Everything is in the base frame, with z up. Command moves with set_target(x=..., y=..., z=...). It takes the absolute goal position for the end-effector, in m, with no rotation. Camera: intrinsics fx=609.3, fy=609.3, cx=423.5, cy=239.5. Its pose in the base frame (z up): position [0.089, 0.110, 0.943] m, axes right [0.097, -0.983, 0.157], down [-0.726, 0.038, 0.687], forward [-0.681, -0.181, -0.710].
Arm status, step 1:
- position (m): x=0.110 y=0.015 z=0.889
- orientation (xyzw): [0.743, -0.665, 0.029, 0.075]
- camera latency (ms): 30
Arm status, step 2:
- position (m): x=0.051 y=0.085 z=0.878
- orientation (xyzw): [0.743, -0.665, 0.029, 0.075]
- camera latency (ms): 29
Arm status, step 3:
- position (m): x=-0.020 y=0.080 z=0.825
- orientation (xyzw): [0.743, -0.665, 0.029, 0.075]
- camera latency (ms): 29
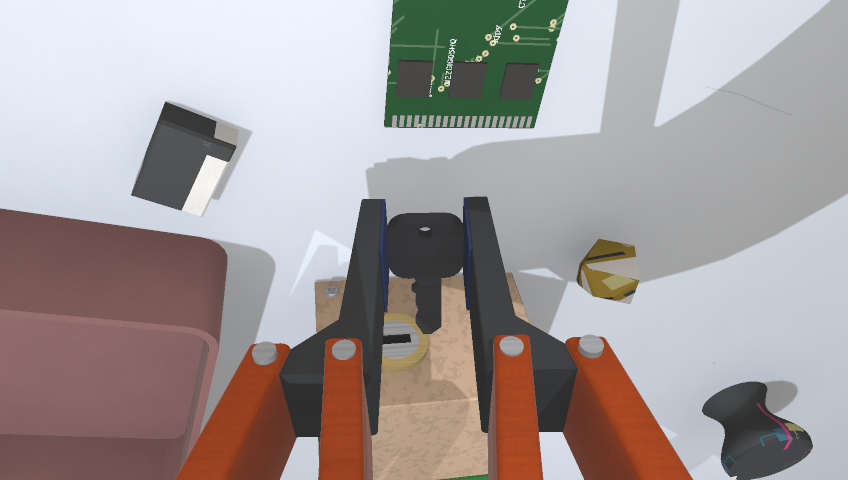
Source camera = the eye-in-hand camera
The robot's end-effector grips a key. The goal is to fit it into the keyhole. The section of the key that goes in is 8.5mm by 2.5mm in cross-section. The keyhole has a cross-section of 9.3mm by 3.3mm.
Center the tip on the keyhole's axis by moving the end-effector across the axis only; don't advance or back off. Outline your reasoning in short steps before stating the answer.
Now at x=-0.020 y=0.080 z=0.825
Move by x=0.000 y=0.009 z=-0.001
x: -0.020 + 0.000 = -0.020
y: 0.080 + 0.009 = 0.089
z: 0.825 - 0.001 = 0.824
=> set_target(x=-0.020, y=0.089, z=0.824)

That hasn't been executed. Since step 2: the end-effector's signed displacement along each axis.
x=-0.071 y=-0.005 z=-0.053
